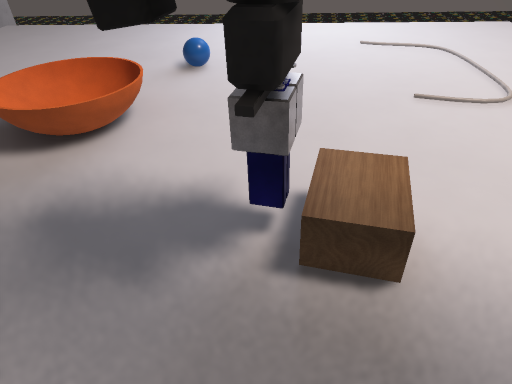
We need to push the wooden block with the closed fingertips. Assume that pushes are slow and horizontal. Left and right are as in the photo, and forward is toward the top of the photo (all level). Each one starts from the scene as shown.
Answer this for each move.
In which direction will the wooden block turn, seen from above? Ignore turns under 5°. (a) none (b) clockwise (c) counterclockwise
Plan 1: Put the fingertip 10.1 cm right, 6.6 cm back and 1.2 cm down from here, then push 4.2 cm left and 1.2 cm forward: b
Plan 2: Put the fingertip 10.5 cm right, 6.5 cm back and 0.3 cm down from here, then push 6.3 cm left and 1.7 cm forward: b
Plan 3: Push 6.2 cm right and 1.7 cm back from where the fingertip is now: a
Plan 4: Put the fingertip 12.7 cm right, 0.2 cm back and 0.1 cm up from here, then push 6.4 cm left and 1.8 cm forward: c
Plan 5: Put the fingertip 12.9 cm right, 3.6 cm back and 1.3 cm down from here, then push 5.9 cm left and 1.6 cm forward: a
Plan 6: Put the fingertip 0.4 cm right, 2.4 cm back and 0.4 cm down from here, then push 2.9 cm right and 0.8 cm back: c
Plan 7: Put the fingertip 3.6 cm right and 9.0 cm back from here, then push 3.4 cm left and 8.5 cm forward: b
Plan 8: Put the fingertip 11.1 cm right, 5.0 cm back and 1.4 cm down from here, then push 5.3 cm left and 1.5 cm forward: b
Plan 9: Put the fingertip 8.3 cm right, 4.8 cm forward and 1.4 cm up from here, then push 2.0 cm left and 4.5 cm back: a
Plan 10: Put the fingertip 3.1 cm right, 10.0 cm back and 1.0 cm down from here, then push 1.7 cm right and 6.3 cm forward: a
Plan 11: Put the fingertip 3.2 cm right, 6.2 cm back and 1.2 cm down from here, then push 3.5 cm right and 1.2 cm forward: c
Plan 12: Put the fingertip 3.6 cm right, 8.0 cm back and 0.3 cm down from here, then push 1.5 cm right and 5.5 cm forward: a
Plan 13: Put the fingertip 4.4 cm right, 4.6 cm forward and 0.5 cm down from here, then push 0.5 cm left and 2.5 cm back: c
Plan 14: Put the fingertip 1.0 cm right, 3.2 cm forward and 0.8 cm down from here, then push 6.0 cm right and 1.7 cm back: b
